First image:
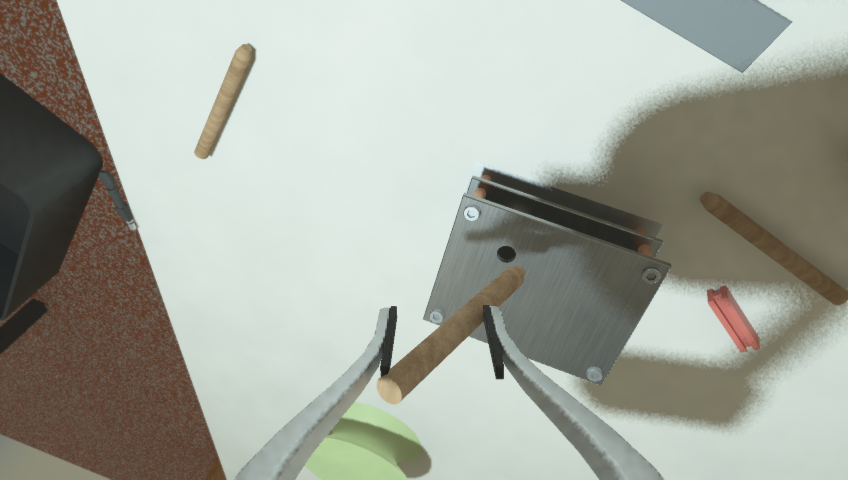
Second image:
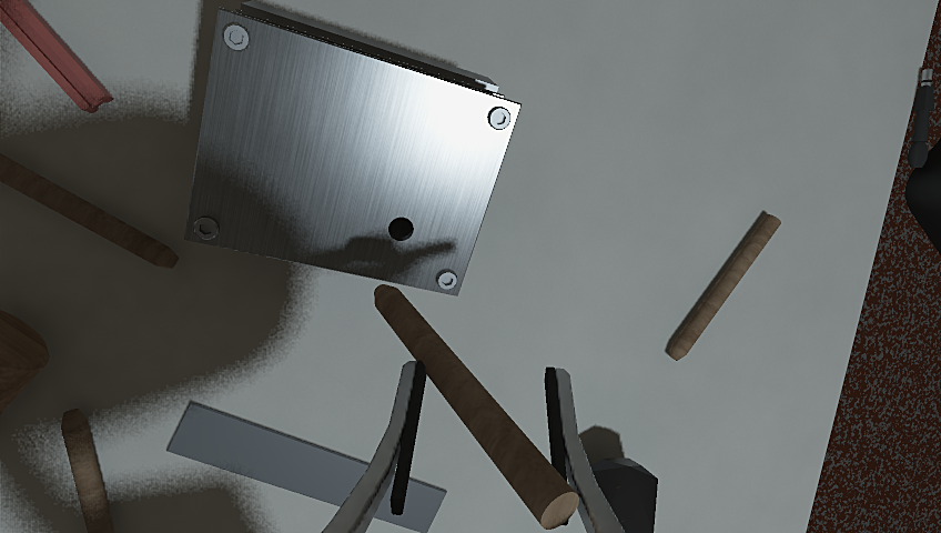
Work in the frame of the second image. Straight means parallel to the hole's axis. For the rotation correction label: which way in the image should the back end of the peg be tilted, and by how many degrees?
Left, 18°
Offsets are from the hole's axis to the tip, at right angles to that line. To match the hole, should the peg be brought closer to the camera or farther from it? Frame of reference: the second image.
Closer
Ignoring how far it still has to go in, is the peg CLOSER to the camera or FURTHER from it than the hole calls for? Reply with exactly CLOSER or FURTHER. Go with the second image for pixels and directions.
FURTHER
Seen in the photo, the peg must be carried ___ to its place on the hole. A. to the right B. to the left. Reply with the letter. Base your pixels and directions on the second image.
A
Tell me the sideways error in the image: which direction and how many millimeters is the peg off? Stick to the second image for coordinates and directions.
Left, 8 mm
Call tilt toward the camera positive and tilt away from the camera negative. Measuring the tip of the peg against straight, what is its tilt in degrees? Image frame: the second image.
+6°
